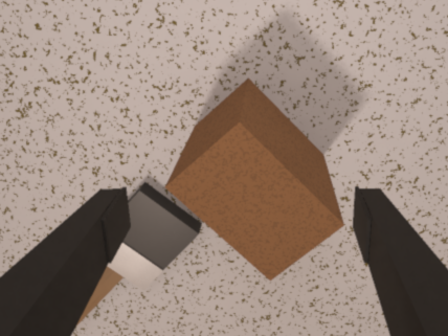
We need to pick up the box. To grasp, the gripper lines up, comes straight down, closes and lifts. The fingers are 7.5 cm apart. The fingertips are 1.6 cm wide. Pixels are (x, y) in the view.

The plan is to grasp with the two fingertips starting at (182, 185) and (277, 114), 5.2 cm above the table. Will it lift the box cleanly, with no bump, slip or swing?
Yes.
